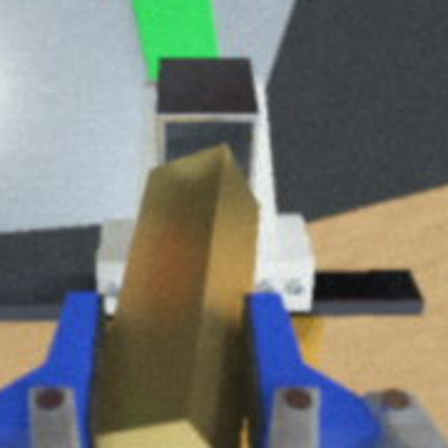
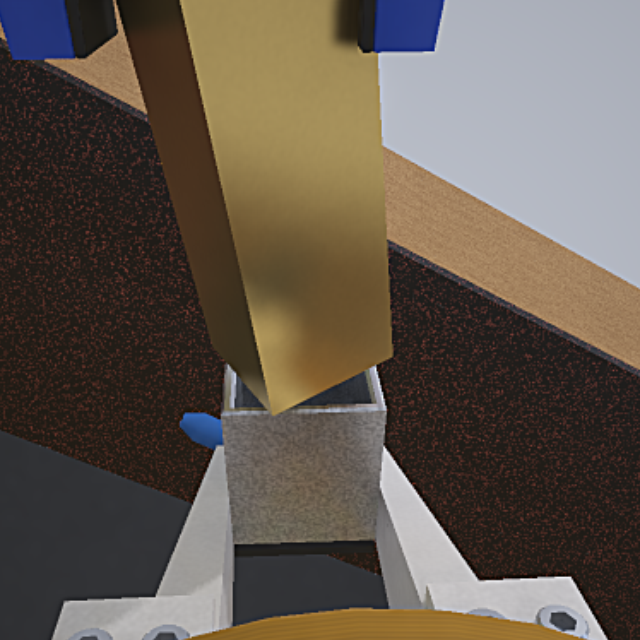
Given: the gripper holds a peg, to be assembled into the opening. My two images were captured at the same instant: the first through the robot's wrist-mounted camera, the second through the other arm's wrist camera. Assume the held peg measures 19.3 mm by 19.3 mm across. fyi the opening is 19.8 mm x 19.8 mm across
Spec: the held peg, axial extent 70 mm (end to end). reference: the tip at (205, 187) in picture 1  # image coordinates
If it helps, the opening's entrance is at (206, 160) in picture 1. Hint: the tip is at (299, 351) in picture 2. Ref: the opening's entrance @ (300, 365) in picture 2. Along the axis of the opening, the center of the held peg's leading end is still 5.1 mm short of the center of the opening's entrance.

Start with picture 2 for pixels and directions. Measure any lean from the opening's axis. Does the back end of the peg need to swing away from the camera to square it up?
Yes

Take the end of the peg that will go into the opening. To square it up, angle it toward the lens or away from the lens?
Toward the lens

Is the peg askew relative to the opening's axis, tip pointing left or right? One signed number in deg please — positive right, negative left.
7

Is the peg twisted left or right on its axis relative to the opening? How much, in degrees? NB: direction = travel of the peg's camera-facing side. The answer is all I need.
27° right

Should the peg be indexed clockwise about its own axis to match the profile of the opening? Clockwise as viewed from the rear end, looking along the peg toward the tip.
yes

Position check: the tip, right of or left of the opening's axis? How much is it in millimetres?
0.2 mm left

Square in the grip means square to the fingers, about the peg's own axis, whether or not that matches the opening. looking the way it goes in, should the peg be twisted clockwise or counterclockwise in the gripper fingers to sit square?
clockwise

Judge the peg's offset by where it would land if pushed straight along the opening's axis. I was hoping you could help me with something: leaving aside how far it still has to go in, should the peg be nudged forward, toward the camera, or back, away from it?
back

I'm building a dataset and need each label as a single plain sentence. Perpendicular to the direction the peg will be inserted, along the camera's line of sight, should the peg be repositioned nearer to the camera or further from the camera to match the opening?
It should be repositioned further from the camera.
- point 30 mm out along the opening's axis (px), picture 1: (211, 240)
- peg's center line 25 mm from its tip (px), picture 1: (193, 265)
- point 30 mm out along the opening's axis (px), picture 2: (299, 167)
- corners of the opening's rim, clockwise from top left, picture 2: (238, 335), (357, 332), (372, 401), (233, 405)
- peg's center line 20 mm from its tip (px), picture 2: (277, 225)
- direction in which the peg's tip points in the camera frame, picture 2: [0.14, 0.73, 0.67]
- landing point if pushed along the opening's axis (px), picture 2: (299, 380)
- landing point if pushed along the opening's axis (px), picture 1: (204, 175)

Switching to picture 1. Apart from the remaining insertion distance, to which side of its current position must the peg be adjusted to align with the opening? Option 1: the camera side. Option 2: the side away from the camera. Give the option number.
1

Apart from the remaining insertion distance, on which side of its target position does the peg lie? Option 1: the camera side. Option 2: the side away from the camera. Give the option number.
2

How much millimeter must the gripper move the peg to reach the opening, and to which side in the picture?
0.6 mm to the right

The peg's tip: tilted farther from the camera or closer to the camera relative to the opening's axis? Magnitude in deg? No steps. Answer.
5° closer

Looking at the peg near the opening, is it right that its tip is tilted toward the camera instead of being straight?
Yes
